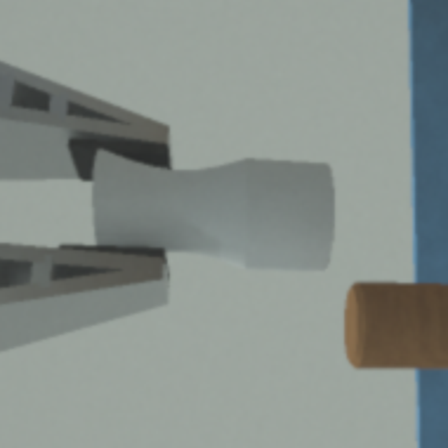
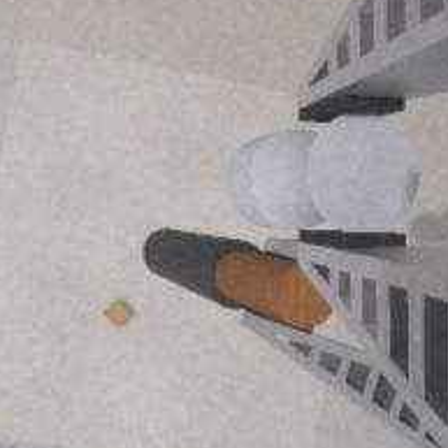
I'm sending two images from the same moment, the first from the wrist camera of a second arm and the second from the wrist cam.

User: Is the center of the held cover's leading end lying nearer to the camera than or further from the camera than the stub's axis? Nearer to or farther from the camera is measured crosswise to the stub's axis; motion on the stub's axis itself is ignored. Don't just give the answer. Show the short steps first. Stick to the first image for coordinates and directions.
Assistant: The first image: leading end at (326, 218), stub at (350, 325)
The second image: leading end at (269, 181), stub at (308, 296)
Let g be the gap along the axis, d the offset away from the first image's camera, and s the offset downward in the first image
s ≈ -20.0 mm
In the first image it looks 5.1 mm out along the axis: 0.98 g + 0.18 d + 0.02 s = 5.1
In the second image it looks -15.9 mm out along the axis: 0.44 g - 0.88 d - 0.14 s = -15.9
Solving: g = 1.6 mm, d = 22.0 mm
Final answer: further

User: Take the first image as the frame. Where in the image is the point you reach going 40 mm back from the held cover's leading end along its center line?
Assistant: (119, 208)

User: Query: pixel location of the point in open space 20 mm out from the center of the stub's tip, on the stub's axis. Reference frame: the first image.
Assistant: (235, 323)

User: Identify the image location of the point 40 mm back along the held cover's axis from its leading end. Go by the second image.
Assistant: (355, 174)

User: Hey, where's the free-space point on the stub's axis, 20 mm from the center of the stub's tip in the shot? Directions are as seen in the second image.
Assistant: (350, 309)

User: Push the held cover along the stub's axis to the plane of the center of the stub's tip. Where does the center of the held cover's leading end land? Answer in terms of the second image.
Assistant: (267, 181)

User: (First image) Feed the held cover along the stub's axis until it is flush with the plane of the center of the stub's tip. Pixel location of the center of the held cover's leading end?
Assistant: (333, 218)

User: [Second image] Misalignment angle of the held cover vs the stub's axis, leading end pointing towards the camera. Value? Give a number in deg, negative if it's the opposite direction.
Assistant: 0

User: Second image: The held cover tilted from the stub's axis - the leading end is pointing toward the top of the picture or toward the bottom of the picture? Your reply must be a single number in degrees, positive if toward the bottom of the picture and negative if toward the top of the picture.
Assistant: 0
